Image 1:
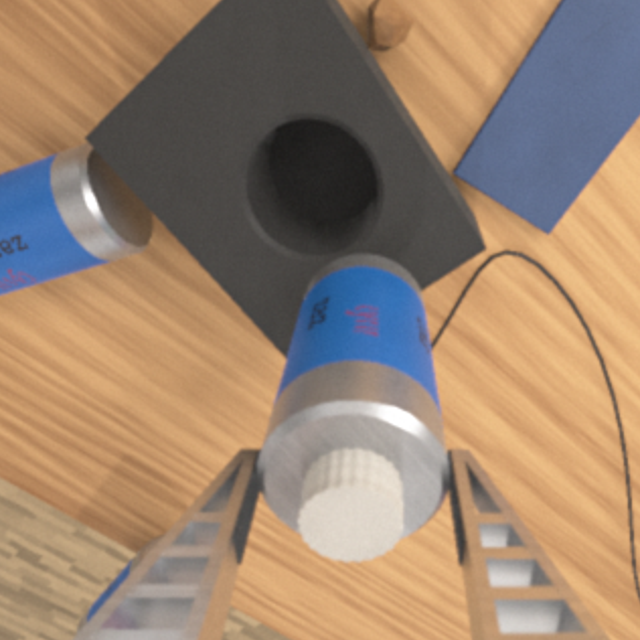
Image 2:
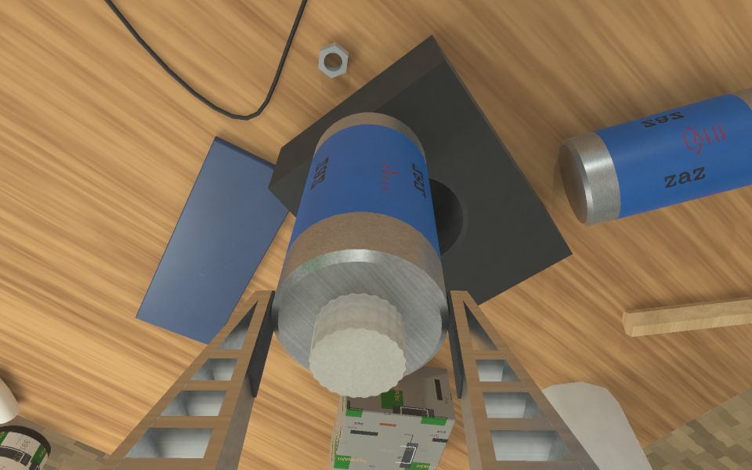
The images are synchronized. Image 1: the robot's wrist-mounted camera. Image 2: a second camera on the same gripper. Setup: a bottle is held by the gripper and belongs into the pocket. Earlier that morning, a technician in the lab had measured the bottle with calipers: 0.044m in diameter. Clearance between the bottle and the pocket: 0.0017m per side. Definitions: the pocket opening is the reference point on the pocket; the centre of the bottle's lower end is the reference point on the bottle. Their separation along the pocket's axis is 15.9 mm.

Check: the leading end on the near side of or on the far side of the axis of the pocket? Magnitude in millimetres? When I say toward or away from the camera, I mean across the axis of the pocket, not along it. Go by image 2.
40 mm to the near side

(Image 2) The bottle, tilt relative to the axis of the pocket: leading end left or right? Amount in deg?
2.1 degrees right

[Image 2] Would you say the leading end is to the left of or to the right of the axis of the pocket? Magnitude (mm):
15 mm left

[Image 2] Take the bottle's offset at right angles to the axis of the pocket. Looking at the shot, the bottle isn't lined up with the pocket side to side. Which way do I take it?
Right
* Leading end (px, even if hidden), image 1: (363, 310)
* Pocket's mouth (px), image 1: (311, 192)
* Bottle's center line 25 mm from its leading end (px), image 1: (361, 342)
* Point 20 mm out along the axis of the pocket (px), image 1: (302, 208)
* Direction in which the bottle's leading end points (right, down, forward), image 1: [0.02, -0.54, 0.84]
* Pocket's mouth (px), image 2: (412, 224)
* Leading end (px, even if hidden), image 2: (369, 164)
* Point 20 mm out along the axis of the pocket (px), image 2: (415, 249)
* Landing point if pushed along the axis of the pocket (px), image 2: (369, 148)
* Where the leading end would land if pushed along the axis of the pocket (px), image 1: (366, 293)

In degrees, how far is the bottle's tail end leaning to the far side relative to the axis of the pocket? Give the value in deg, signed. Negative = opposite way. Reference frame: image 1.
-0.7
